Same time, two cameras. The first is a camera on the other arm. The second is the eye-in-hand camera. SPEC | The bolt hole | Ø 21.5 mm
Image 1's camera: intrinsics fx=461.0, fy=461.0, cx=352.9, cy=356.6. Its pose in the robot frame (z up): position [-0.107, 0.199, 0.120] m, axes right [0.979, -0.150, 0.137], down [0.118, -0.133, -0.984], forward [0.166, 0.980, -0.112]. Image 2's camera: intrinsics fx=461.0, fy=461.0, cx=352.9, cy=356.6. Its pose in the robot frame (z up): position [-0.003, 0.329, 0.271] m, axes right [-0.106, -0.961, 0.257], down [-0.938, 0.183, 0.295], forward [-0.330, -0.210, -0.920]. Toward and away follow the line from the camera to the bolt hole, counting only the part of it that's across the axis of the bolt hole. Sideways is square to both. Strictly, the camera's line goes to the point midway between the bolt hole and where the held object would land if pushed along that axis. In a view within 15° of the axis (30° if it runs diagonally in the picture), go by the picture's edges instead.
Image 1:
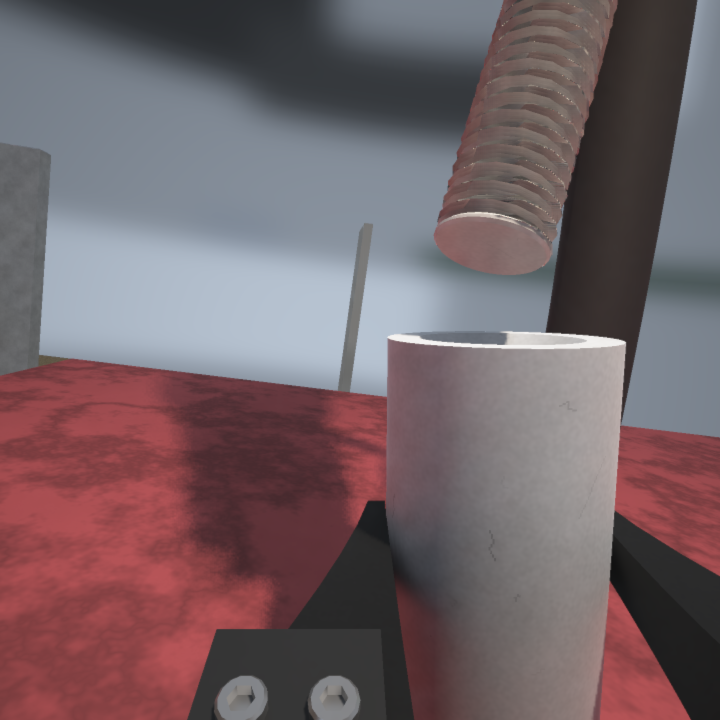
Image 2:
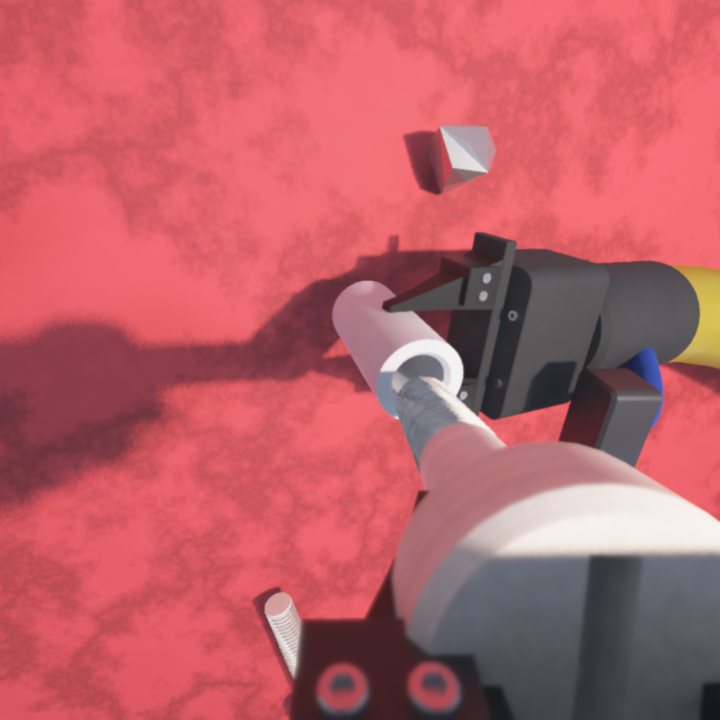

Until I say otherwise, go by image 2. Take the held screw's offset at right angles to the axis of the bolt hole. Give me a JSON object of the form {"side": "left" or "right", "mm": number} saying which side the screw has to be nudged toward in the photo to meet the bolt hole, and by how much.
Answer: {"side": "right", "mm": 4.0}

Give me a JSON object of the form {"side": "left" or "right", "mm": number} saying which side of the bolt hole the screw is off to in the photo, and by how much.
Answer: {"side": "left", "mm": 4.0}

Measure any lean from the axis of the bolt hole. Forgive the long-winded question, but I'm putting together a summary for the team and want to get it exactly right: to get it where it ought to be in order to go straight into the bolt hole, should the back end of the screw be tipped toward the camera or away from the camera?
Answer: Away

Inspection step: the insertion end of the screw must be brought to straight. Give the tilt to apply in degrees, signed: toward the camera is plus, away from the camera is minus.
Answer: 24°
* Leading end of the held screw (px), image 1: x=489, y=250
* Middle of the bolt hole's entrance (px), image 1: x=497, y=337
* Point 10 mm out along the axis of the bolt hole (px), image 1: x=500, y=274
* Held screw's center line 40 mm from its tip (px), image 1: x=545, y=50
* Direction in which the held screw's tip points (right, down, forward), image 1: [-0.30, 0.94, -0.16]
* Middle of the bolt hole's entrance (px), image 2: x=420, y=382
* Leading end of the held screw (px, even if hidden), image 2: x=422, y=403
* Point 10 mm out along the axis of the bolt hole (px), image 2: x=430, y=395
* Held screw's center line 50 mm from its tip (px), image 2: x=452, y=448
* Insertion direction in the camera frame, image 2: [-0.25, -0.42, 0.87]
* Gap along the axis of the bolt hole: 14.2 mm
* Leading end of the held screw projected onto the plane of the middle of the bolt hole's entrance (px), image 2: x=408, y=384
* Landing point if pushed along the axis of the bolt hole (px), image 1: x=486, y=335
